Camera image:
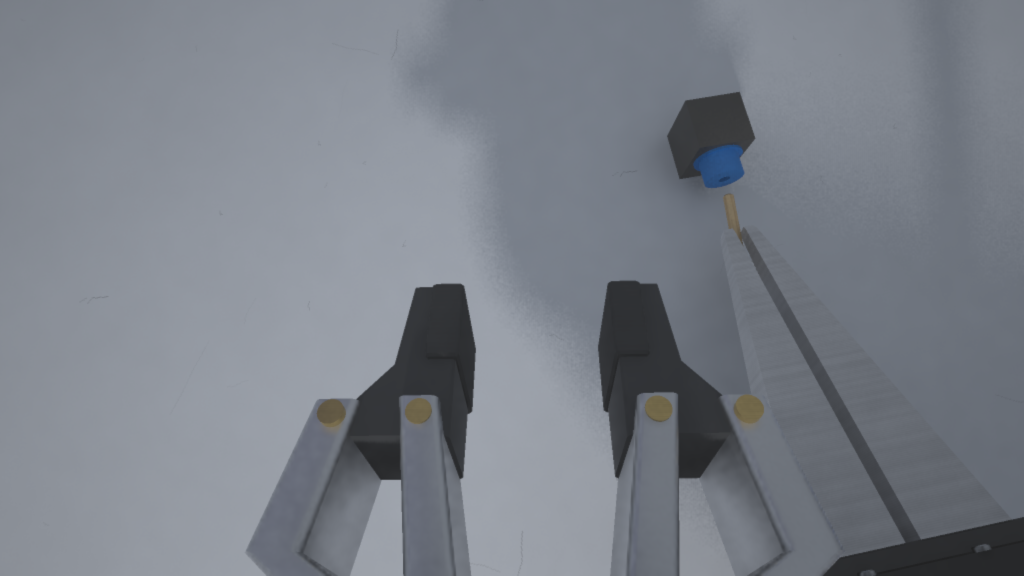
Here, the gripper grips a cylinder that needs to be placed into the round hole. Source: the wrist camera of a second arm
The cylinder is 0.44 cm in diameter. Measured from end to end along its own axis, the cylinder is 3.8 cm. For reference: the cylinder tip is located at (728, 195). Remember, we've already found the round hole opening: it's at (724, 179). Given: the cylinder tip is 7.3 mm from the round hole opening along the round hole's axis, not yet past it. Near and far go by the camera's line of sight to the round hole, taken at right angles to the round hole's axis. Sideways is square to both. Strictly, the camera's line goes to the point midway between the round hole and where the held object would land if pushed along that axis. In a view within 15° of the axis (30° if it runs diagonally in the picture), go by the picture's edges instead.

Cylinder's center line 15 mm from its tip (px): (734, 227)
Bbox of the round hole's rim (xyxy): [718, 176, 730, 181]
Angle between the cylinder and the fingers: 18°
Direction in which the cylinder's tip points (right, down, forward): [-0.07, -0.96, 0.29]
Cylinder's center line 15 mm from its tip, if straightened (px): (738, 227)
